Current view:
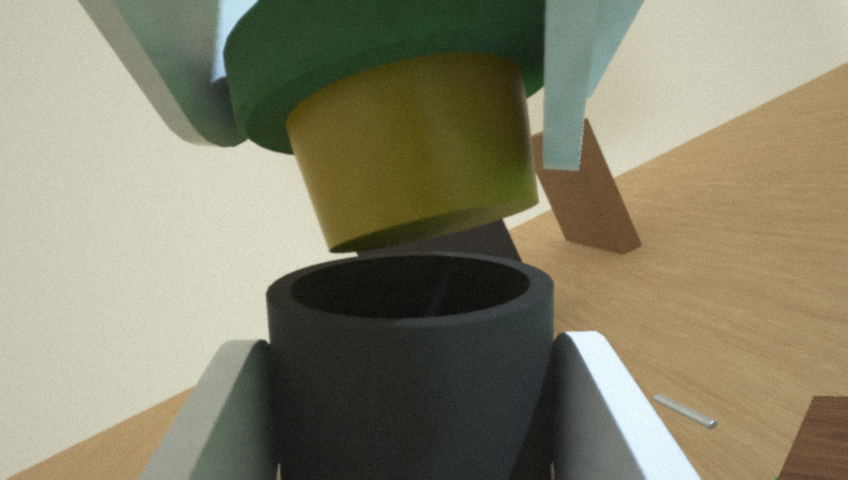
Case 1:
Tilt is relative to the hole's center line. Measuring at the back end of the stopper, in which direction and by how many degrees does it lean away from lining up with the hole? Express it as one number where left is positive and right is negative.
+11°

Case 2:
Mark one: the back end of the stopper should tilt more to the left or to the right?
right

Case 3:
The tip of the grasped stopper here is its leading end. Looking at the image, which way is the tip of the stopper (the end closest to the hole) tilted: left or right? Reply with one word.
right

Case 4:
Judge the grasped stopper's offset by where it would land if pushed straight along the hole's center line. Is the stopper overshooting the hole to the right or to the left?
right

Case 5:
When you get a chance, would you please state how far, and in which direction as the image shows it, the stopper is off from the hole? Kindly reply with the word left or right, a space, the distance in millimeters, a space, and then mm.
right 3.4 mm

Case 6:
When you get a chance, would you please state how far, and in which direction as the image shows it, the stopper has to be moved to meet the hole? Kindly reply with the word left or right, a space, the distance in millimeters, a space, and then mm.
left 3.4 mm

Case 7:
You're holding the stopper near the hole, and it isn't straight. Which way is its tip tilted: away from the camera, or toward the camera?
toward
